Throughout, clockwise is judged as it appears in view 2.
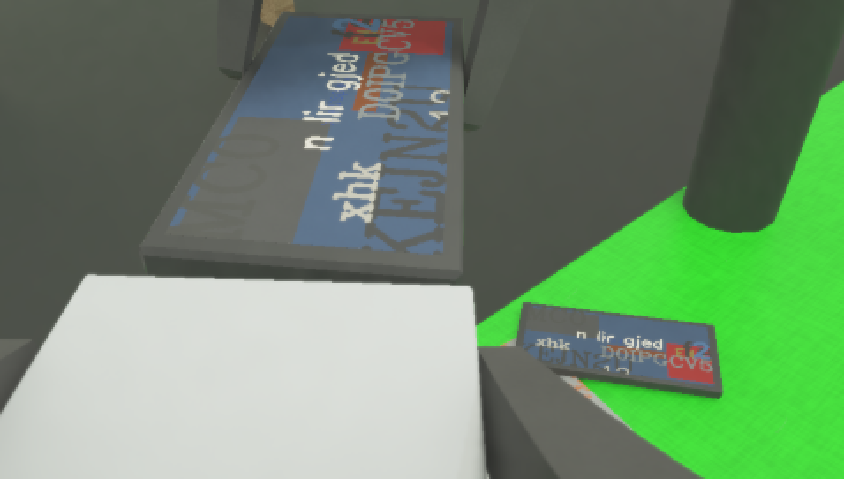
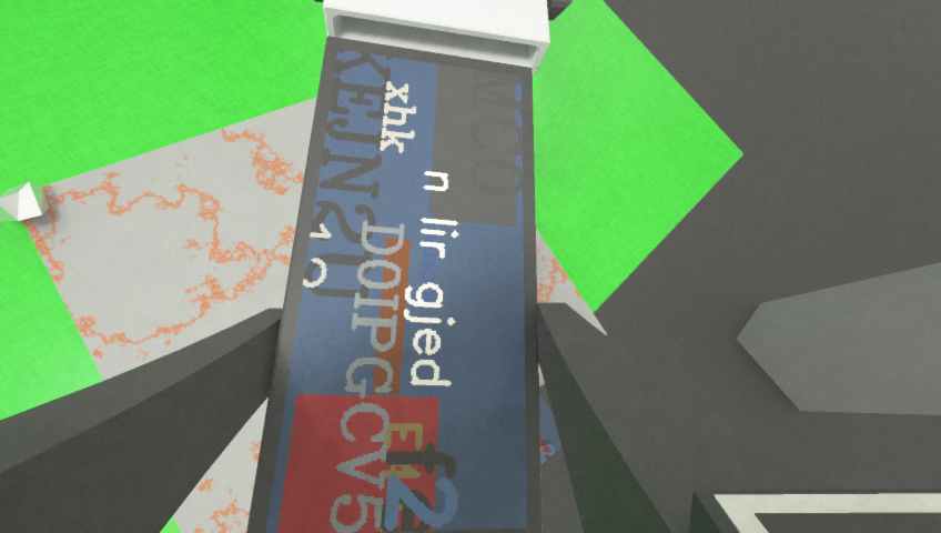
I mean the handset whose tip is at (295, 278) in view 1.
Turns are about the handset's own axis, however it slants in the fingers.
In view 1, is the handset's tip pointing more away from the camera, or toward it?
Toward

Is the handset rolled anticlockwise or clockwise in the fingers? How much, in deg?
Clockwise, 11.8 deg
